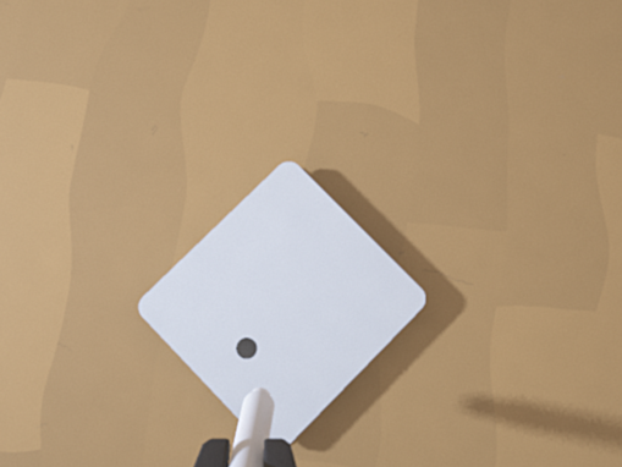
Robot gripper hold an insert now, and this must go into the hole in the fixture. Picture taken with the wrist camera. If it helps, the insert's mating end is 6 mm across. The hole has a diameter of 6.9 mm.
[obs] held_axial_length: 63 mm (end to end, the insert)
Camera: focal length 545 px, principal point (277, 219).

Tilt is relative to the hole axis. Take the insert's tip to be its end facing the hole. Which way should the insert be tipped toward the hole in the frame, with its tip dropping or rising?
dropping
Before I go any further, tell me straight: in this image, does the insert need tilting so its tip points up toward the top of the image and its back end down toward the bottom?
No
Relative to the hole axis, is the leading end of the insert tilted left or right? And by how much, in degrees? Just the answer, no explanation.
2° right
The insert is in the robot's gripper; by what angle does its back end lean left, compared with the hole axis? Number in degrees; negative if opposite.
+2
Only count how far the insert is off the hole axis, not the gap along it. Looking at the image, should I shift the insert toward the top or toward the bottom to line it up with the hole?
Shift it toward the top of the image.
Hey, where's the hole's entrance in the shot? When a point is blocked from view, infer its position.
(246, 348)
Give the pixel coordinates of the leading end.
(260, 398)
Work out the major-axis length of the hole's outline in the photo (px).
22
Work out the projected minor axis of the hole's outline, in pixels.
21
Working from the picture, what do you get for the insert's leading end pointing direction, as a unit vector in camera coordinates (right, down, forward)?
[0.03, 0.00, 1.00]
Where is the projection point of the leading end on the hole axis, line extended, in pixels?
(241, 361)
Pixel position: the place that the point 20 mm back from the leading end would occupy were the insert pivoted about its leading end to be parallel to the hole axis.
(258, 416)
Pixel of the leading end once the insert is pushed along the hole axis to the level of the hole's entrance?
(262, 379)
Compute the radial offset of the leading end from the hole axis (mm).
11.1
